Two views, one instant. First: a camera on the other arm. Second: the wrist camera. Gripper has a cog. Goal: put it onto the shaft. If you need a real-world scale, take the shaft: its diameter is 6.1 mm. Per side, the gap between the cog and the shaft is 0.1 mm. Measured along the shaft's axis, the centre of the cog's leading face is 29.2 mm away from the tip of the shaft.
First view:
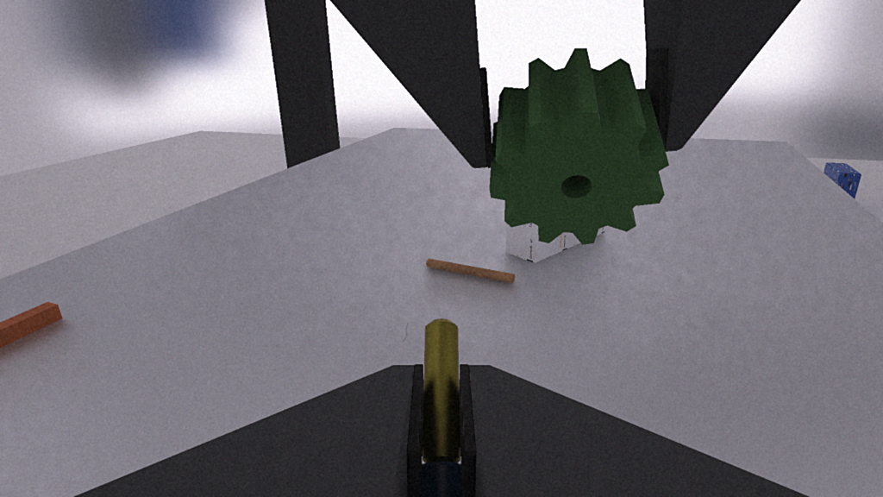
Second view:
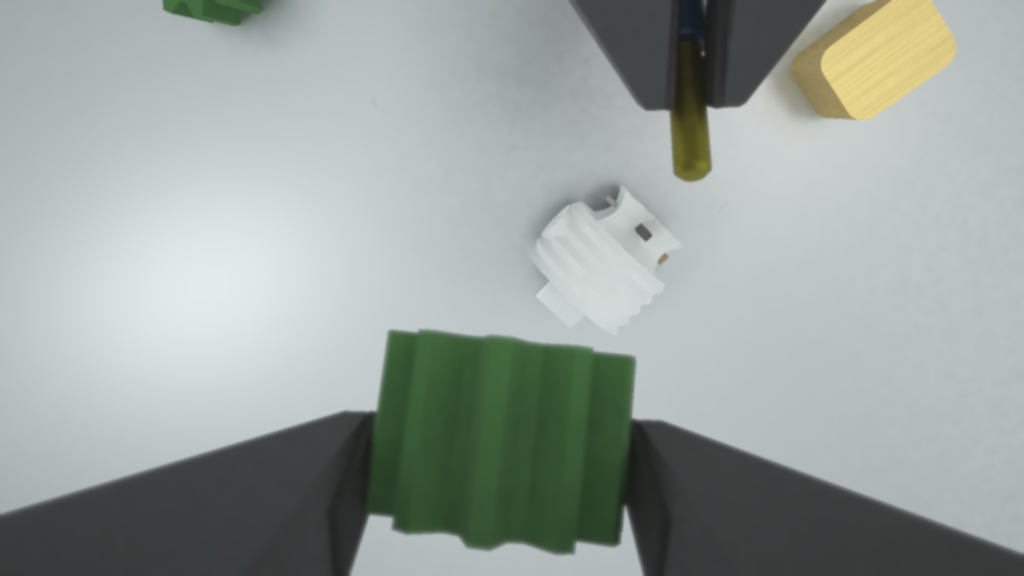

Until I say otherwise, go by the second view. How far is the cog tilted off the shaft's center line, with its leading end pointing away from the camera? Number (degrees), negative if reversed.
-8

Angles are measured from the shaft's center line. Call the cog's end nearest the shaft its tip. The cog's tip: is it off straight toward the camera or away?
Toward, by 8°.

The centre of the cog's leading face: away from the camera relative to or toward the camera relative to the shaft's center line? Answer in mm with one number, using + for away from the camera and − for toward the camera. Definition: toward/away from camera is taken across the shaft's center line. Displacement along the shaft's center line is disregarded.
-5

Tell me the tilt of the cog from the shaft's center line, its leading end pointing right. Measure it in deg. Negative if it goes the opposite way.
+6

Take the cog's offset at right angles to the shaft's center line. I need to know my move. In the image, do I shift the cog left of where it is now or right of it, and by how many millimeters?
Right of it, 28 mm

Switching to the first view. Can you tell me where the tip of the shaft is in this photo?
[441, 323]

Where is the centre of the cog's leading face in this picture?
[576, 186]

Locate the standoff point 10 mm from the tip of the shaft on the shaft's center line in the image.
[441, 276]

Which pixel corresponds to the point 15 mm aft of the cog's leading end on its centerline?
[571, 142]

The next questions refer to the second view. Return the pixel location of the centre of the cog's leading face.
[512, 346]

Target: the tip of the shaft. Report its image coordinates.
[692, 175]

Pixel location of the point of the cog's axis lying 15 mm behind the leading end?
[501, 451]

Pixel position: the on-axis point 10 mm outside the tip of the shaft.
[696, 232]

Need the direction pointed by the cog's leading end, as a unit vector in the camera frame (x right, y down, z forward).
[0.11, -0.98, 0.16]

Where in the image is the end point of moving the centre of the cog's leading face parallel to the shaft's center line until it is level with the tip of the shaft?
[517, 168]

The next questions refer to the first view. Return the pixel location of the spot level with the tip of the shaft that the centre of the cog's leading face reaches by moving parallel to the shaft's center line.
[599, 313]

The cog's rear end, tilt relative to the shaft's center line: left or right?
right
